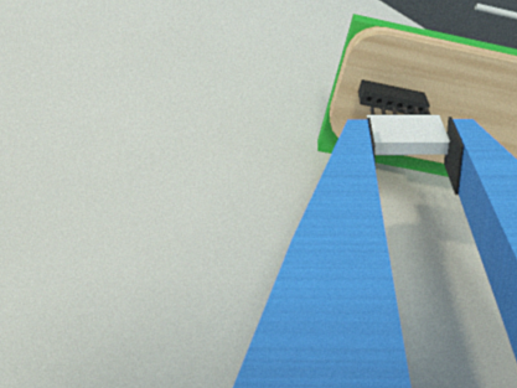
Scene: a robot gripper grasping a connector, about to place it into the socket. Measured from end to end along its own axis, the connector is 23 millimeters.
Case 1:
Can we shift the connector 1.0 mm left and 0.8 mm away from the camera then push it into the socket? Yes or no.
No. Turn the connector 14° clockwise, as seen from its tail end. Then make that move, and guide it straight in.
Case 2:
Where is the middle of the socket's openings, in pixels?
[394, 104]
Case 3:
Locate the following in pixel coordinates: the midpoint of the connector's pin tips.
[399, 108]
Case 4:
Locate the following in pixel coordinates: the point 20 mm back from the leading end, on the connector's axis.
[408, 143]
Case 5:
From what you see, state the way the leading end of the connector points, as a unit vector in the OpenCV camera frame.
[0.03, -0.41, 0.91]
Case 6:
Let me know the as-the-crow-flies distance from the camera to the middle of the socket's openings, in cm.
18.3 cm
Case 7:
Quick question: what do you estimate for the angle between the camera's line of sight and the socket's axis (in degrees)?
31°
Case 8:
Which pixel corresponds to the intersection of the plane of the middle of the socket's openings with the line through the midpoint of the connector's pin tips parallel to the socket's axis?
[397, 102]
